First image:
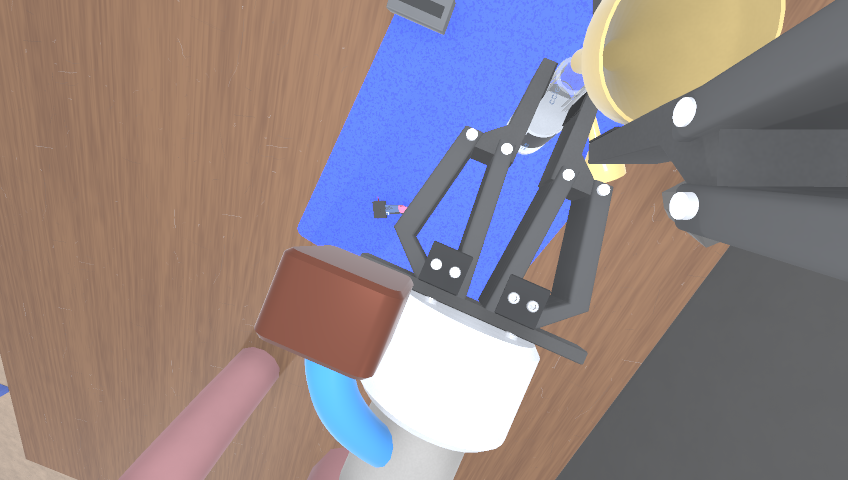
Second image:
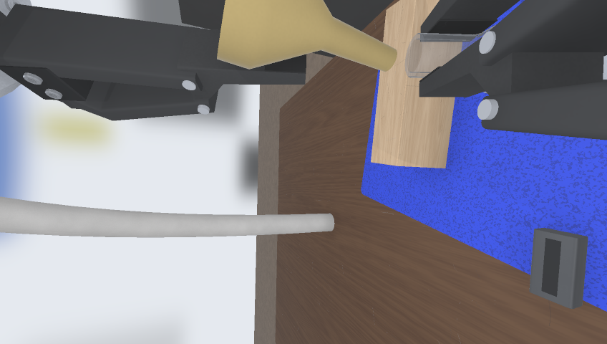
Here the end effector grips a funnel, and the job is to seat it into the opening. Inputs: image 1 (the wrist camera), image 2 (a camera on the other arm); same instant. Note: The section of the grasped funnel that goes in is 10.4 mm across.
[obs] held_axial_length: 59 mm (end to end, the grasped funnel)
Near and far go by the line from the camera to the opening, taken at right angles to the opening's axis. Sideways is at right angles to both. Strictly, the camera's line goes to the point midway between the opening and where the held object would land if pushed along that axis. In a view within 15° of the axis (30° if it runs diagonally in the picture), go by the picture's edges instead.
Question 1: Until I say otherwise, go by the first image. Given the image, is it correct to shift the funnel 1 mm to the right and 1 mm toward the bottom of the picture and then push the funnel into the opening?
Not yet. Tilt the funnel's tail end 22° toward the top of the picture, pivoting on its tip. Then make that move, and slide it straight in.
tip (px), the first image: [582, 61]
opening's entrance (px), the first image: [575, 75]
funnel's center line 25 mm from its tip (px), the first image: [613, 55]
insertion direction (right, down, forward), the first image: [0.06, -0.04, 1.00]
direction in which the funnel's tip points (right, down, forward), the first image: [0.04, -0.41, 0.91]
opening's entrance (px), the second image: [414, 56]
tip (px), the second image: [388, 60]
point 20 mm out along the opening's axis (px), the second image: [361, 54]
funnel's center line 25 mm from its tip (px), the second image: [330, 35]
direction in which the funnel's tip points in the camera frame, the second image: [0.91, 0.16, 0.38]
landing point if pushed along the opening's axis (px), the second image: [412, 60]
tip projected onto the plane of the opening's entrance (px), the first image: [572, 72]
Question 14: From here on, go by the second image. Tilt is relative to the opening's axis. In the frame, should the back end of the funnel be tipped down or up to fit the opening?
down
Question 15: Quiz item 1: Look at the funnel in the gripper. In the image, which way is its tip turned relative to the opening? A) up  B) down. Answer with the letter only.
B
